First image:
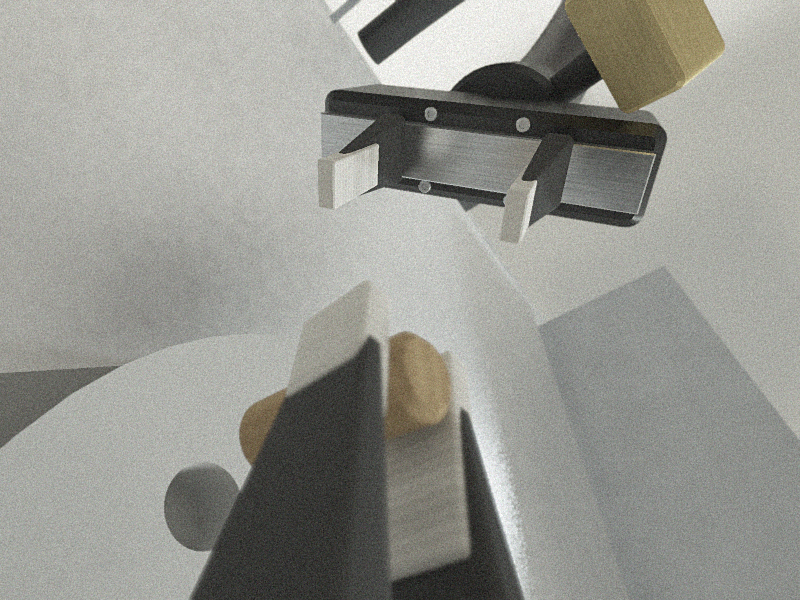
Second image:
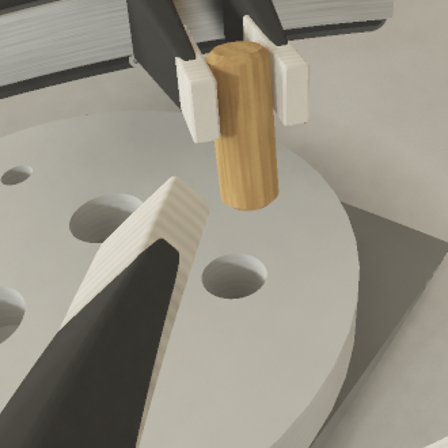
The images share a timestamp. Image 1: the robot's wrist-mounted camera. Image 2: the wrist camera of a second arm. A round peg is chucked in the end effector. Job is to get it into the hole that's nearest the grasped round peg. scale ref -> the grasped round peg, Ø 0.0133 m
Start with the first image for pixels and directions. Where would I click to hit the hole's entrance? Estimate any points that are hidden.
(205, 504)
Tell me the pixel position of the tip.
(267, 438)
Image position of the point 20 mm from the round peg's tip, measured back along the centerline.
(346, 406)
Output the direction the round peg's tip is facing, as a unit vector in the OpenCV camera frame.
[-0.75, 0.40, 0.53]
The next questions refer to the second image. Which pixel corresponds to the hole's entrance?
(234, 275)
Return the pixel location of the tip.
(250, 199)
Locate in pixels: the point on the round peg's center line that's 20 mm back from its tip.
(243, 120)
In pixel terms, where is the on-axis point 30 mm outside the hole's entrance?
(223, 179)
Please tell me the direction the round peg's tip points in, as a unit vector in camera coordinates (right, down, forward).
[0.01, 0.75, 0.66]
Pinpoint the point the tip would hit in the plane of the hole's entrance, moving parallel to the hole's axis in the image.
(256, 277)
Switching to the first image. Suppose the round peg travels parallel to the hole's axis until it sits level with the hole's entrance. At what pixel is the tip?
(188, 480)
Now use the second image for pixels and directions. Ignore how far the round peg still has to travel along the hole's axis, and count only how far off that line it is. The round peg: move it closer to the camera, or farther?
Farther
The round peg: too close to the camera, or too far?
Too close
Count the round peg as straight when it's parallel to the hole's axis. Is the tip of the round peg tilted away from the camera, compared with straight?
No
